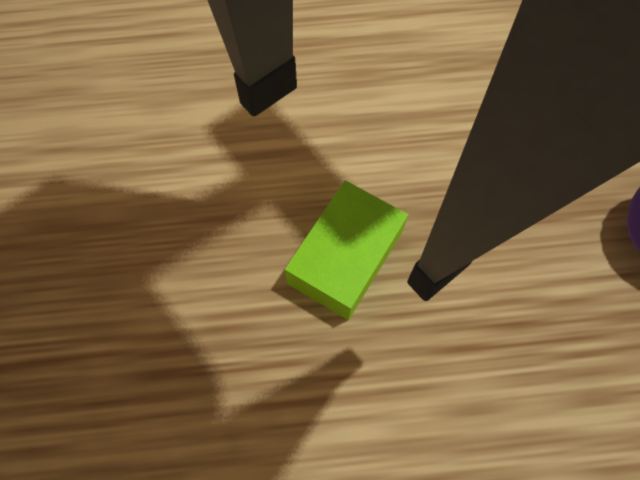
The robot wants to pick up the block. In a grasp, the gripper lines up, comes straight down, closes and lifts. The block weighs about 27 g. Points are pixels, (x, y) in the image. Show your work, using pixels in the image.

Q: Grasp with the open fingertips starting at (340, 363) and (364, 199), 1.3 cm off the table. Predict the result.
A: Way in: a finger hits the block at (345, 187).
Answer: A finger hits the block on the way in.
